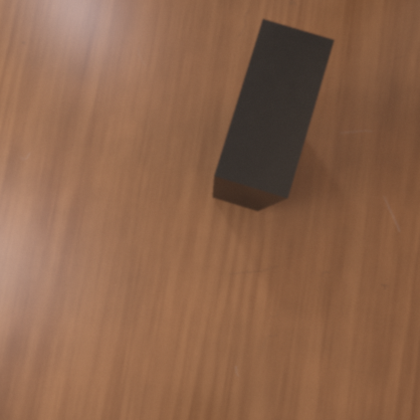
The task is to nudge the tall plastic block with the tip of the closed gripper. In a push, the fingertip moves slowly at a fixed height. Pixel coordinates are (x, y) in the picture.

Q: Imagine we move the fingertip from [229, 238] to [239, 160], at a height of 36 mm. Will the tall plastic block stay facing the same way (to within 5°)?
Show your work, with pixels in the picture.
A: In the picture, it goes mostly up.
The center of mass is at [259, 136]. Projected to the push's height, it's at [257, 140].
The push's line passes left of the center of mass.
Pushing up, left of the center of mass, turns it clockwise.
Answer: No.
